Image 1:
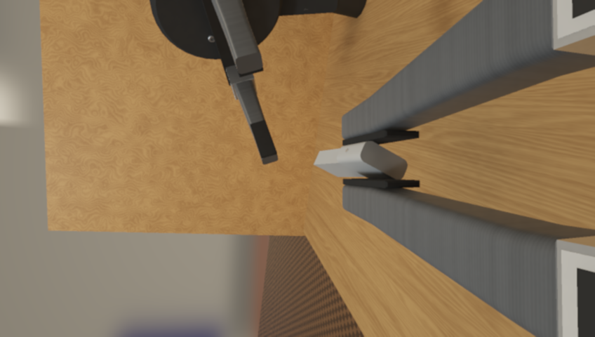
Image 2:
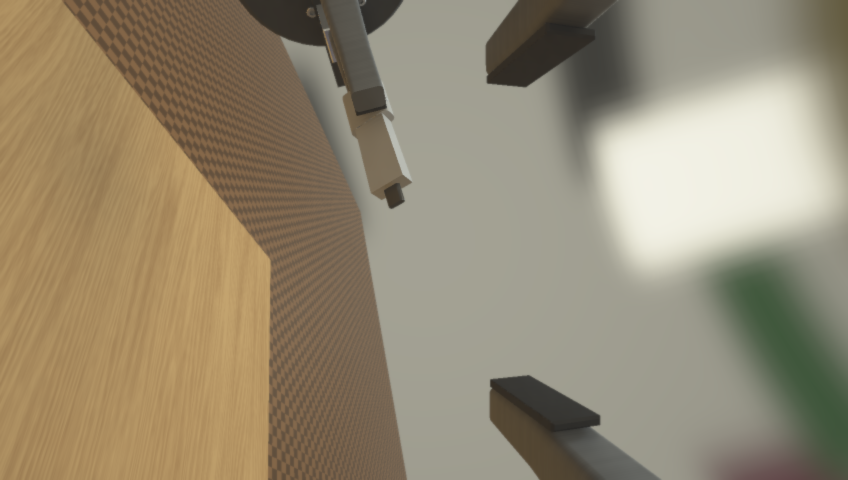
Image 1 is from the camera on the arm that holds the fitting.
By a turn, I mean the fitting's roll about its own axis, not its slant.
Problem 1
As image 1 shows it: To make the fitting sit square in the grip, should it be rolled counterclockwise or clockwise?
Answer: Counterclockwise
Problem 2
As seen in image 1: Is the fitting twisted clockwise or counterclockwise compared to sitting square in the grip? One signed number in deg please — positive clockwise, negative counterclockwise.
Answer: 26.0
